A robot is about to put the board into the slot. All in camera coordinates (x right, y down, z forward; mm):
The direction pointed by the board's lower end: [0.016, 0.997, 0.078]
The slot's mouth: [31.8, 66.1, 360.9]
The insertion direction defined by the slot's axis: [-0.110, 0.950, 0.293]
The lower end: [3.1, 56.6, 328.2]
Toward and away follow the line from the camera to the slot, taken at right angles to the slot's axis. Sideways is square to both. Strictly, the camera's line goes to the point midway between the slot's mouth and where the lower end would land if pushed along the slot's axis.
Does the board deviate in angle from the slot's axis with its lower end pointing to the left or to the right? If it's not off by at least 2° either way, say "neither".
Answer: Right
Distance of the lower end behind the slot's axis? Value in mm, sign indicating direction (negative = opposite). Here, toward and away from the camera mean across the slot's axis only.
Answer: -31.7
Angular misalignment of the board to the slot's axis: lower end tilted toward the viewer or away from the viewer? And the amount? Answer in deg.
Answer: 12° toward
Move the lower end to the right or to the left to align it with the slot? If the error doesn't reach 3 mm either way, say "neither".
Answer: Right
